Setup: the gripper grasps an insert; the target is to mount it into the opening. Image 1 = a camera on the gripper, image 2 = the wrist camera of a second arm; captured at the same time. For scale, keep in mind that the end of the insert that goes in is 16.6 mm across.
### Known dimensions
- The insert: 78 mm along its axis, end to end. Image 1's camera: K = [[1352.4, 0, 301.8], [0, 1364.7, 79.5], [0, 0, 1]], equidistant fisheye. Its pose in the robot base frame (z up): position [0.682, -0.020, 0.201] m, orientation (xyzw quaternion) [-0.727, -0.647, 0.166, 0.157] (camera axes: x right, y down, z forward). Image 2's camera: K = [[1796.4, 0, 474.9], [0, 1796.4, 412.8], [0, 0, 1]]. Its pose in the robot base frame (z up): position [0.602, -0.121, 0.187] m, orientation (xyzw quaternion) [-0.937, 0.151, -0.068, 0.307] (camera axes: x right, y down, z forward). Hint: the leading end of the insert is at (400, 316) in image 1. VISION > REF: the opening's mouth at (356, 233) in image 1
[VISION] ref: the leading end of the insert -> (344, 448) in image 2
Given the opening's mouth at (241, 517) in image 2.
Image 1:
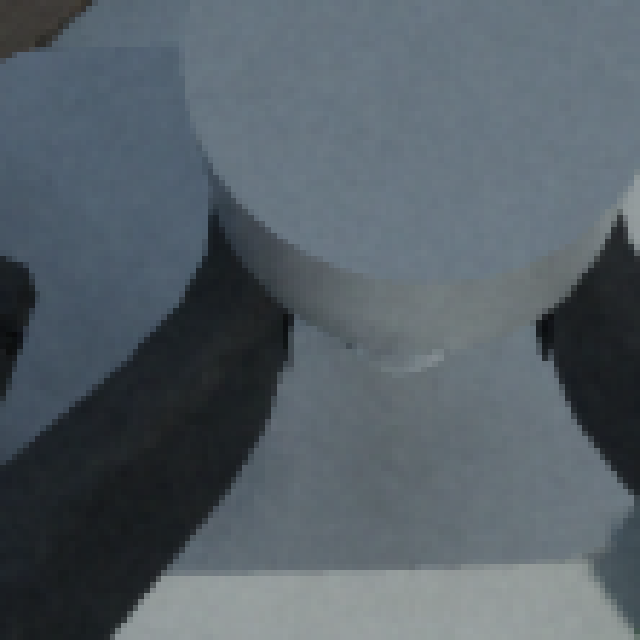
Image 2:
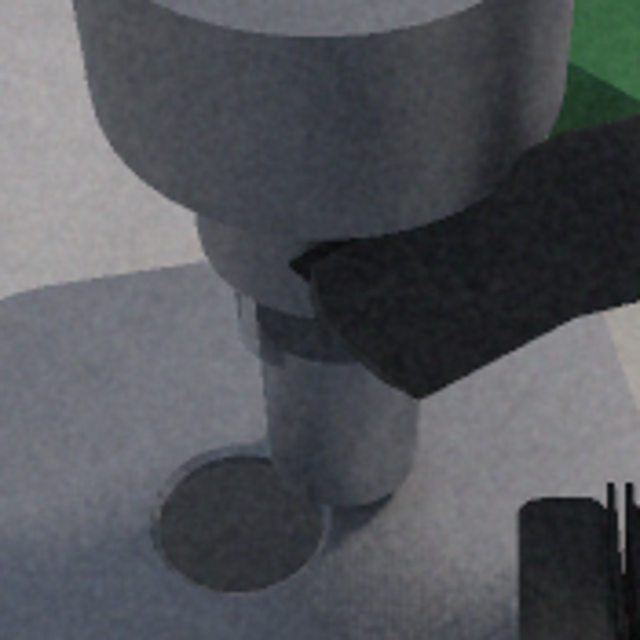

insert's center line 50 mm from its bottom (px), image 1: (414, 175)
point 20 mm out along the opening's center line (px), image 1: (355, 179)
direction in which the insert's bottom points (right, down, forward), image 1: [0.04, 0.44, 0.90]
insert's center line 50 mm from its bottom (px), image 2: (331, 121)
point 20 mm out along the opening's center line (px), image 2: (227, 407)
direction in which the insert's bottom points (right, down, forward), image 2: [-0.03, 0.60, 0.80]
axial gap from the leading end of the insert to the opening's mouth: 1.5 mm
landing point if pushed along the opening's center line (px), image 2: (345, 456)
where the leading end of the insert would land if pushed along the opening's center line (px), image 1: (399, 319)

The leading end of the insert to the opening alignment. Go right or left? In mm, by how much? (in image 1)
left, 6.6 mm

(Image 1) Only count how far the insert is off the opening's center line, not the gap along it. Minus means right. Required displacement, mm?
6.6 mm

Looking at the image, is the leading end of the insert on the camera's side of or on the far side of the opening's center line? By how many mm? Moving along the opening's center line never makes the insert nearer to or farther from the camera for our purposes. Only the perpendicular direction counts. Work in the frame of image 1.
camera's side, 12.2 mm

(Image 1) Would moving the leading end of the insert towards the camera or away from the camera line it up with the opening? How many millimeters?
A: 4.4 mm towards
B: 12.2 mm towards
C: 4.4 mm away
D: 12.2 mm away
D

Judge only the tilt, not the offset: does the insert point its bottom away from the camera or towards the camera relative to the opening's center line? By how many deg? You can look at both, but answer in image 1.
0°
